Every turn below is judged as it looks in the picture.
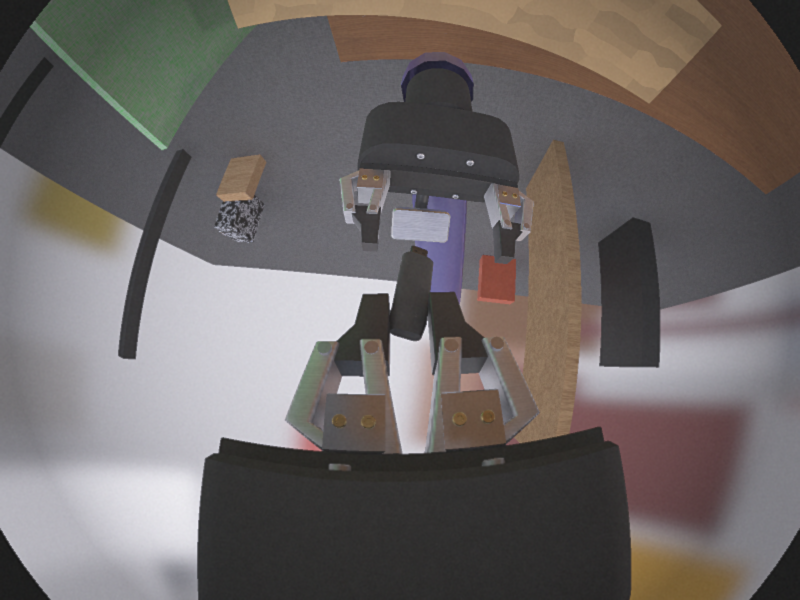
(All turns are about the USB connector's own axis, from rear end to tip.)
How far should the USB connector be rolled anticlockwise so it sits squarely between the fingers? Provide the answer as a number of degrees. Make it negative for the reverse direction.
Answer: 19
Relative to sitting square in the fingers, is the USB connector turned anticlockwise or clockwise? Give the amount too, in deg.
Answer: Clockwise, 19°
